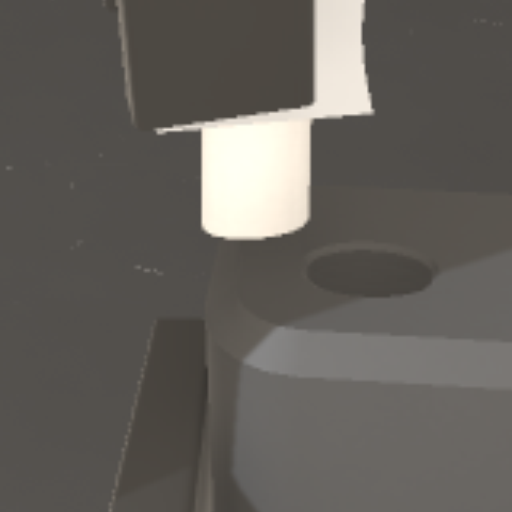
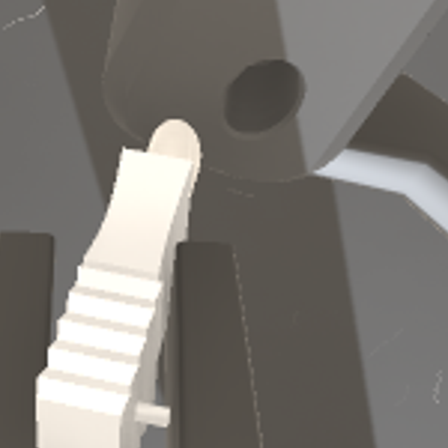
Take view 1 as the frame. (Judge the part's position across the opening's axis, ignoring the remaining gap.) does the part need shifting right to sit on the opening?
yes

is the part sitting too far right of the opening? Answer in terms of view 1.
no

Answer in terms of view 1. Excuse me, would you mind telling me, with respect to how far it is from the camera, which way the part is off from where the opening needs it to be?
Too far from the camera

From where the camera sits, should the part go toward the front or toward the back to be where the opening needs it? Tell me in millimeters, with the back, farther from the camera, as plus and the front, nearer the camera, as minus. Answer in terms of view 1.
-5 mm

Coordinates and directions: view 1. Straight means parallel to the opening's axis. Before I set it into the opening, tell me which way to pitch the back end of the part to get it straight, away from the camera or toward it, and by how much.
Toward the camera by 7.6°

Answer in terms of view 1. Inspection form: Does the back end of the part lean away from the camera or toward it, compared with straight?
The back end leans 7.6° away from the camera.

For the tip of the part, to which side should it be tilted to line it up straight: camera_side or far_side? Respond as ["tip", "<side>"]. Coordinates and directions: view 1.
["tip", "far_side"]

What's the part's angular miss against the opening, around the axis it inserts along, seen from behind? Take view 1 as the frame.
20.4 degrees counterclockwise

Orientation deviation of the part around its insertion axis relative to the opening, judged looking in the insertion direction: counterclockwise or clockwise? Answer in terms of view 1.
counterclockwise

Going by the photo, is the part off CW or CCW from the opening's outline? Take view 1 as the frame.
It's off 20.4° CCW.
